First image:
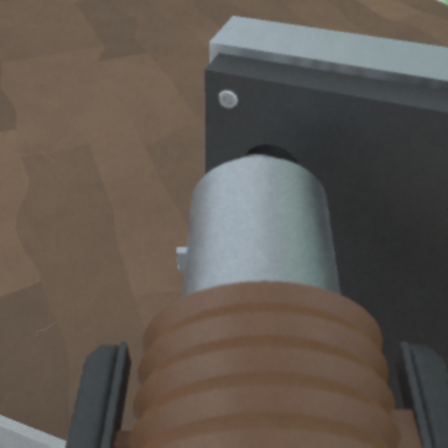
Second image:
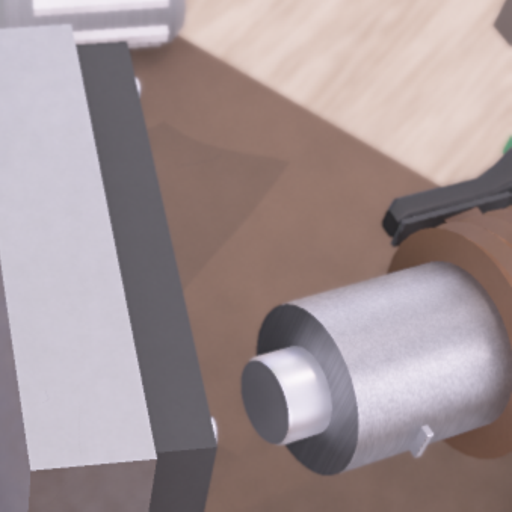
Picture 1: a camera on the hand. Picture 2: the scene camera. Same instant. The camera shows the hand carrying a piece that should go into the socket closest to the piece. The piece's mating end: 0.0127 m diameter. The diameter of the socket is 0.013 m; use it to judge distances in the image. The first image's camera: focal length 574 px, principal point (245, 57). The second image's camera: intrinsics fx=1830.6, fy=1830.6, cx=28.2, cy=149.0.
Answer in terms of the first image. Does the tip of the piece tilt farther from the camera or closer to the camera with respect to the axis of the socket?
Closer
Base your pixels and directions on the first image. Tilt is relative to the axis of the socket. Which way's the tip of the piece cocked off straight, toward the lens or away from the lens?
Toward
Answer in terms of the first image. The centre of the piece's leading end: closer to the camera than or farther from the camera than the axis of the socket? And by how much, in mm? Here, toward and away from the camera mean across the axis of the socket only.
Closer, 6.5 mm
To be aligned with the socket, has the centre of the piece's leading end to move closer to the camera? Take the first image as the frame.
No
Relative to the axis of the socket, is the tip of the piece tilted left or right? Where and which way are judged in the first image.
Left
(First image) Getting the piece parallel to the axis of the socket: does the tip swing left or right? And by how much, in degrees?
Right, 20 degrees
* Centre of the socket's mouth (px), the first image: (271, 170)
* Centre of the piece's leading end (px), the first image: (258, 176)
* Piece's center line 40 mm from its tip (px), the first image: (263, 395)
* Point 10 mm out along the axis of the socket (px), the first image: (258, 199)
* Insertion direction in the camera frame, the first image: [0.31, -0.42, 0.85]
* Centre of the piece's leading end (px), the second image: (264, 402)
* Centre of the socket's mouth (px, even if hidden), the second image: (180, 436)
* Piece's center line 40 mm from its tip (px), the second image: (489, 333)
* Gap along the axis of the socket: 11.3 mm
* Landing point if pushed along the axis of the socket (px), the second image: (184, 409)
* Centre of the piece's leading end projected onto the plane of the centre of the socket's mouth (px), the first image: (273, 144)
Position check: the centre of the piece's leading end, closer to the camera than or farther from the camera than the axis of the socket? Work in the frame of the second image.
Closer
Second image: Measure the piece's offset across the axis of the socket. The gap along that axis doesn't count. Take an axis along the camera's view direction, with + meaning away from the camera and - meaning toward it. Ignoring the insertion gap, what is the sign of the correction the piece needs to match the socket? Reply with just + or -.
+
